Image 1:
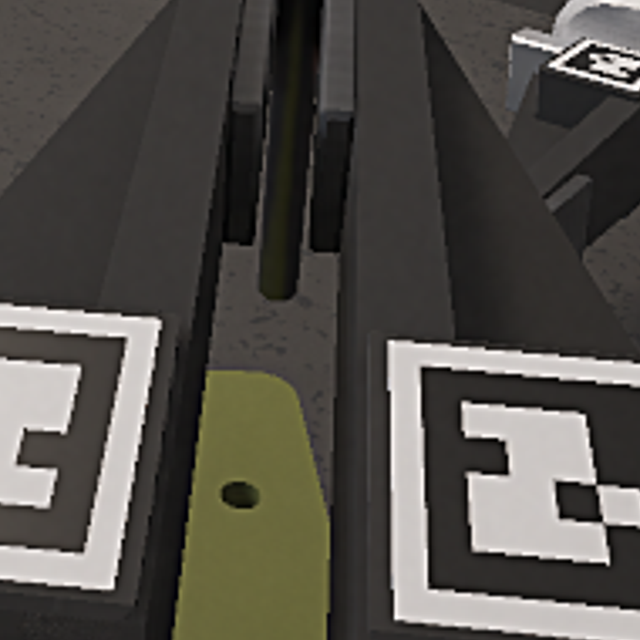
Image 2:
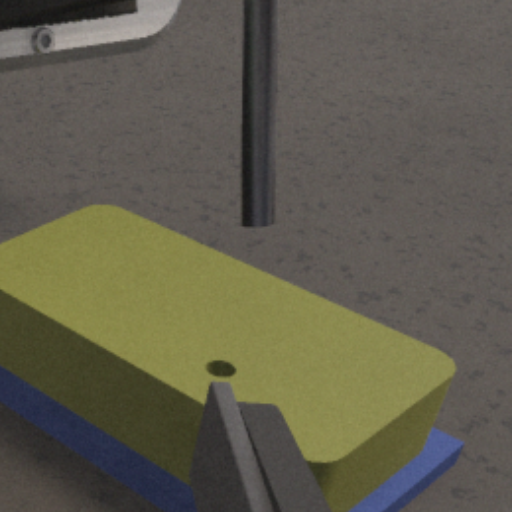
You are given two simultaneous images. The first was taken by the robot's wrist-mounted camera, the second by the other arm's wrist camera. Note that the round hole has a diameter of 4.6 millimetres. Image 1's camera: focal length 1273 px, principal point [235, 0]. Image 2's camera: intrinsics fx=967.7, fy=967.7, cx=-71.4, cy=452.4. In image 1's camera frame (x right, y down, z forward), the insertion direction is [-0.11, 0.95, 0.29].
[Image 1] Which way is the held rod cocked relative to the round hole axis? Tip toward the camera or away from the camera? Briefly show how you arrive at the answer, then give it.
If it were straight, the held rod would be seen about 61° from end-on
It's seen about 43° from end-on
Its tail end leans 61 - 43 = 18° toward the camera, so its tip points away from the camera
=> Away

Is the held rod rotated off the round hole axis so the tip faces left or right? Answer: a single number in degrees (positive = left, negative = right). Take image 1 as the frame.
-2

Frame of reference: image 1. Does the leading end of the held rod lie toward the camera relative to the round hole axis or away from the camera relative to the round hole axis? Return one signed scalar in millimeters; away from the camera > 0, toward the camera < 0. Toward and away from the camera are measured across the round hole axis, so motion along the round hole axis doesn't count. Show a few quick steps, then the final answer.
Image 1: tip at [277, 286], round hole at [240, 495]
Image 2: tip at [257, 224], round hole at [220, 368]
Let g be the gap along the axis, d the offset away from image 1's camera, and s the offset to the right in image 1
s ≈ 1.0 mm
In image 1 it looks 20.9 mm out along the axis: 0.79 g + 0.61 d = 20.9
In image 2 it looks 20.0 mm out along the axis: 0.83 g - 0.37 d - 0.41 s = 20.0
Solving: g = 25.3 mm, d = 1.5 mm
=> 1.5

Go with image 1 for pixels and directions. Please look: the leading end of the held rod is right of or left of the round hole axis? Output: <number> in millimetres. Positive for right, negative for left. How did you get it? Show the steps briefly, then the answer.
Tip at [277, 286], round hole at [240, 495]
Gap along the axis ≈ 25.2 mm
Pushed straight in, it lands at [250, 487]
Its miss has a component of 8.9 px right
Scale that way ≈ 9.03 px/mm
Offset = 8.9 / 9.03 = 1.0 mm
=> 1.0

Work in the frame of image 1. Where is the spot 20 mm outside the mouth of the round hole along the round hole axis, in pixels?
[261, 336]

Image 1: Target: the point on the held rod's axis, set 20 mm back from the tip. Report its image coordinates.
[289, 142]

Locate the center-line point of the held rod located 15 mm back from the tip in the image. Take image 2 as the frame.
[259, 107]

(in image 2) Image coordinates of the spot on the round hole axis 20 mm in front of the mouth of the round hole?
[246, 251]

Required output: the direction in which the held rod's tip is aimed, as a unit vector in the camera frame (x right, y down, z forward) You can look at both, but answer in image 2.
[0.12, 0.91, 0.39]

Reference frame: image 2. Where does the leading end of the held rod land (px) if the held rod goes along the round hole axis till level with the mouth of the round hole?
[223, 376]
